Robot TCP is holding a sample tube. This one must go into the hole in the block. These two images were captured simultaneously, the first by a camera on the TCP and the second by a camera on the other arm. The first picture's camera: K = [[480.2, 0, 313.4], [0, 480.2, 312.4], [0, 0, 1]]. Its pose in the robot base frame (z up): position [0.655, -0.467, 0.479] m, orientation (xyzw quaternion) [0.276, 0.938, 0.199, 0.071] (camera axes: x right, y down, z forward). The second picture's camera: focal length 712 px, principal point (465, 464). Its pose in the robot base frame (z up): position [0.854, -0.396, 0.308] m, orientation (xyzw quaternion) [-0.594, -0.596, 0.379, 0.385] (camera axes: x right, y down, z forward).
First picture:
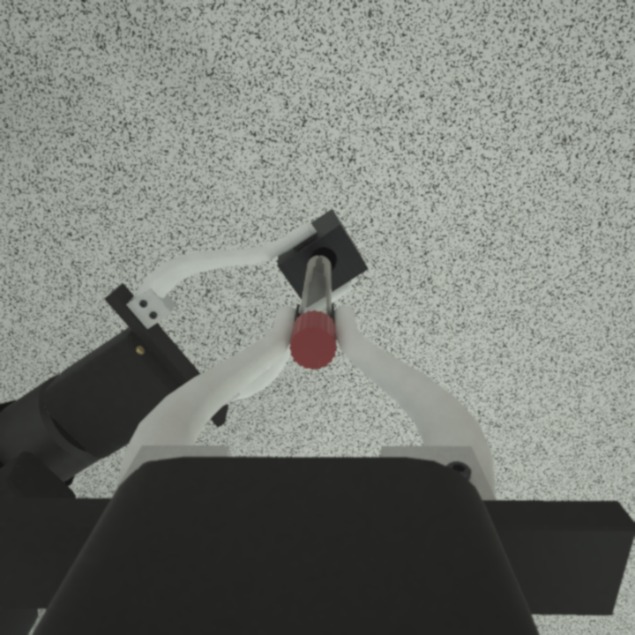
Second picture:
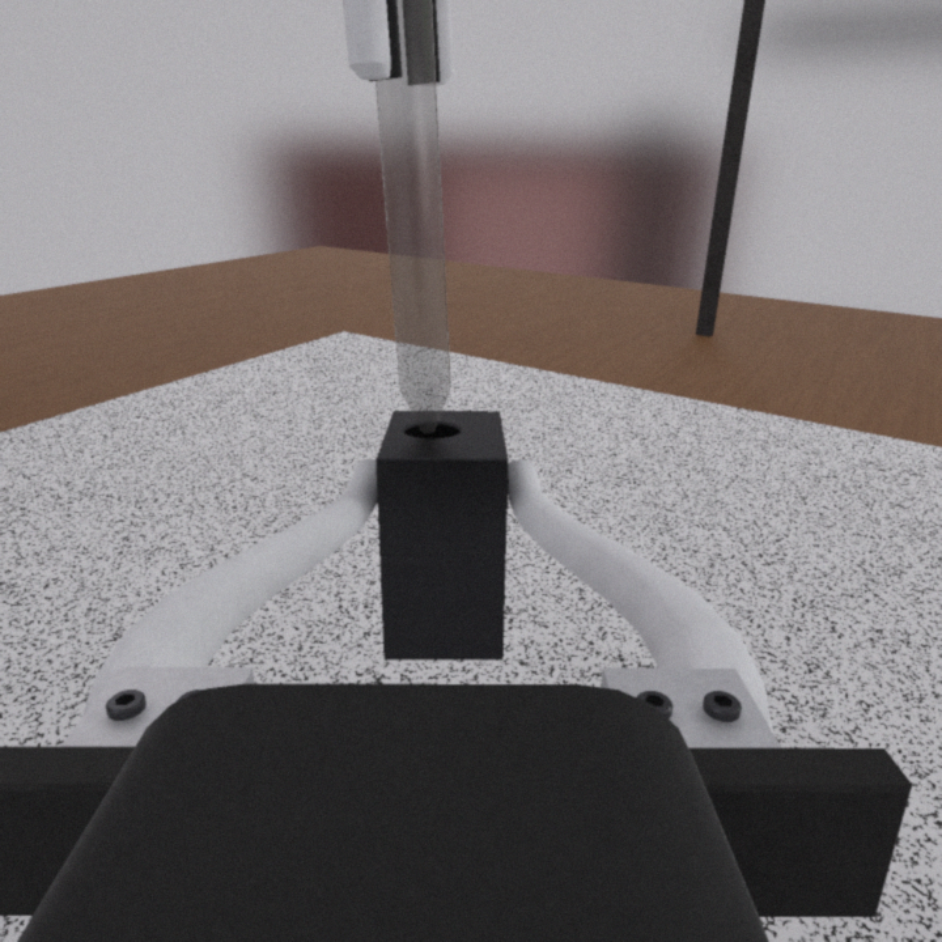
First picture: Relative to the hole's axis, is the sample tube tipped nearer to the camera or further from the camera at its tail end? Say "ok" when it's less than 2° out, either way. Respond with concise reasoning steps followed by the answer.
If it were straight, the sample tube would be seen about 16° from end-on
It's seen about 15° from end-on
Its tail end leans 16 - 15 = 1° nearer to the camera, so its leading end points further from the camera
So: ok

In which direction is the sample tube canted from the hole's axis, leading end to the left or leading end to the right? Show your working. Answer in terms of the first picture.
Leading end at (319, 261)
50 mm back along its center line: (317, 293)
If it were straight, that would be at (326, 293)
The difference has a component of 9.2 px to the left
At about 2.43 px/mm, that's 9.2 / 2.43 = 3.8 mm
Its tail end leans asin(3.8 / 50) = 4° that way, so its leading end points to the right
So: Right
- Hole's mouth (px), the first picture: (323, 260)
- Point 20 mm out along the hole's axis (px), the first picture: (326, 272)
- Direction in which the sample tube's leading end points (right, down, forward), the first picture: [0.03, -0.36, 0.93]
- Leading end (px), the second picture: (428, 430)
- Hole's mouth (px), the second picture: (432, 429)
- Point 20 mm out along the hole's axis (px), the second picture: (431, 345)
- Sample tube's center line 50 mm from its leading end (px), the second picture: (413, 204)
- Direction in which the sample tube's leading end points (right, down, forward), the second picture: [0.04, 0.92, 0.39]
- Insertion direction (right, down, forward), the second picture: [0.00, 0.94, 0.33]
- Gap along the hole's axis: 0.3 mm
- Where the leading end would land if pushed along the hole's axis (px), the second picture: (428, 432)
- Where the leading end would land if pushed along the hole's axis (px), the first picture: (319, 261)

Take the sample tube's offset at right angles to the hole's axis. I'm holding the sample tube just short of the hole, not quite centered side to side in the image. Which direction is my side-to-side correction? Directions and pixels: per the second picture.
Rightward.
